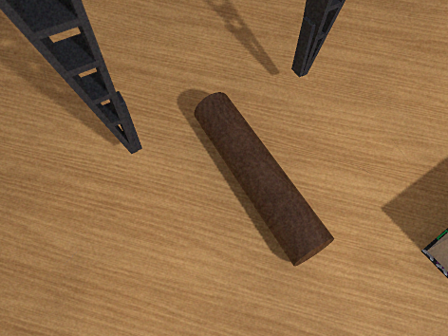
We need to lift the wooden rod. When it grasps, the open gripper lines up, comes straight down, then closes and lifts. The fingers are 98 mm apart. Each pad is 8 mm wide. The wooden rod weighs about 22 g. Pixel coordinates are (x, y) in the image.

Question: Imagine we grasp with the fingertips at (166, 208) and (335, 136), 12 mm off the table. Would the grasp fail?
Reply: No.
